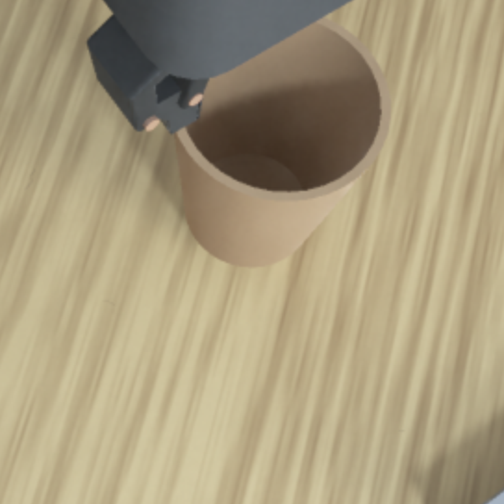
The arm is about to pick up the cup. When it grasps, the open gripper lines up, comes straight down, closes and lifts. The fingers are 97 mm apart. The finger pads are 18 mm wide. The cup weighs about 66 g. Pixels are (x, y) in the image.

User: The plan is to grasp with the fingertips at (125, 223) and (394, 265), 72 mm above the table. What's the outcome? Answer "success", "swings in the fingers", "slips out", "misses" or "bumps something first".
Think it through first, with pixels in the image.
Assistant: Way in: clear.
The fingers overlap it by 18 mm from their tips.
They meet a corner or a slope.
That's too steep for friction to hold.
Answer: slips out
